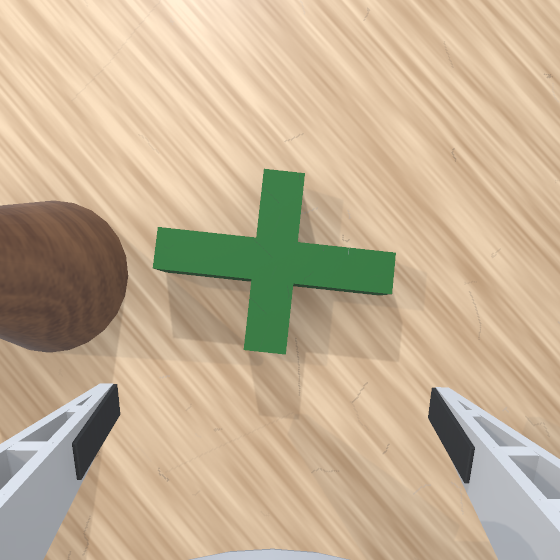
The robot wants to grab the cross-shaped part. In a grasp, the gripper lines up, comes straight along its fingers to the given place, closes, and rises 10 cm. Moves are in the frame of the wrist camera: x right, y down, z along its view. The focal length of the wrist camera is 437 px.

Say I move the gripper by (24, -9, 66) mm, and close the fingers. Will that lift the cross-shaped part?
Yes
